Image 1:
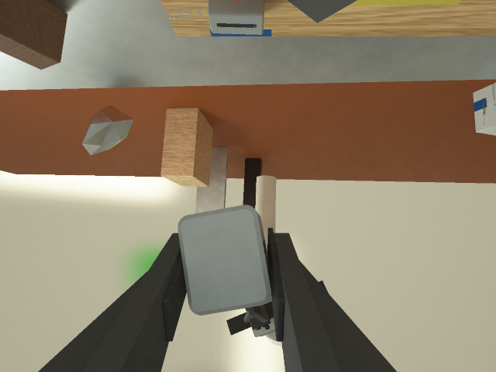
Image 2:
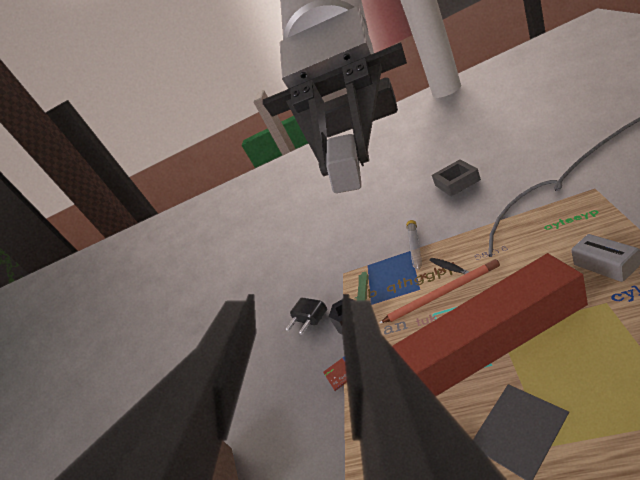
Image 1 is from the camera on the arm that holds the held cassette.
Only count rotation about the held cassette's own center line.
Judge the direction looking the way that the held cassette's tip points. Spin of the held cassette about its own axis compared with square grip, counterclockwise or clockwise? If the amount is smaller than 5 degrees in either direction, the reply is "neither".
counterclockwise
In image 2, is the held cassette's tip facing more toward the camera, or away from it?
toward
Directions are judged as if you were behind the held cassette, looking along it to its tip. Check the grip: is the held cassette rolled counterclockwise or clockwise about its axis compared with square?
counterclockwise
